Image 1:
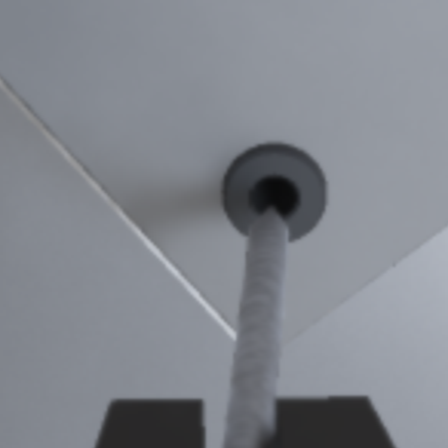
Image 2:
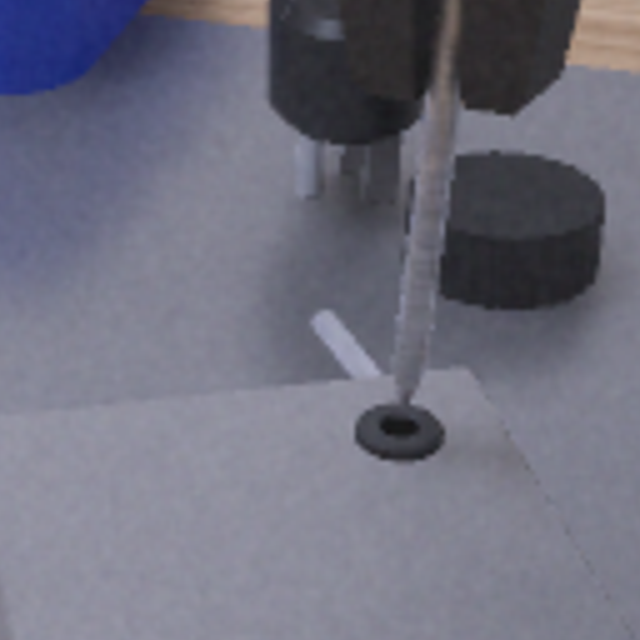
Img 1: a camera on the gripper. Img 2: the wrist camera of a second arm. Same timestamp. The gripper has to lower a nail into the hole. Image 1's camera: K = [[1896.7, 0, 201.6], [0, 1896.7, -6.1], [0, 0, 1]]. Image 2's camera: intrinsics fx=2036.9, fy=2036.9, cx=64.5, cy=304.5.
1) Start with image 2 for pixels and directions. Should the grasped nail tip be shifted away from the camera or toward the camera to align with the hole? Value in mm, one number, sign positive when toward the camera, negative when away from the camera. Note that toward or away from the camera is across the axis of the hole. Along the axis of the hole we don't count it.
0
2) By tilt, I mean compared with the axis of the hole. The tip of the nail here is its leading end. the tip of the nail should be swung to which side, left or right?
right
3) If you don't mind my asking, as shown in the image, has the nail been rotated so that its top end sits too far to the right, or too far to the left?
Its top end sits 3° too far to the right.
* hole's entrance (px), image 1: (274,198)
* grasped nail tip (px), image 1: (271,209)
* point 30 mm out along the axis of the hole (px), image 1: (278,356)
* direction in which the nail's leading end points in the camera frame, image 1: [0.08, -0.32, 0.94]
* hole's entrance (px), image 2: (399,424)
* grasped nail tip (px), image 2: (403,408)
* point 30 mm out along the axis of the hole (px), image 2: (415,185)
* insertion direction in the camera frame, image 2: [0.03, 0.87, 0.50]
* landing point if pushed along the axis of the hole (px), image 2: (402,425)
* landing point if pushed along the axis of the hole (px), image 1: (271,199)
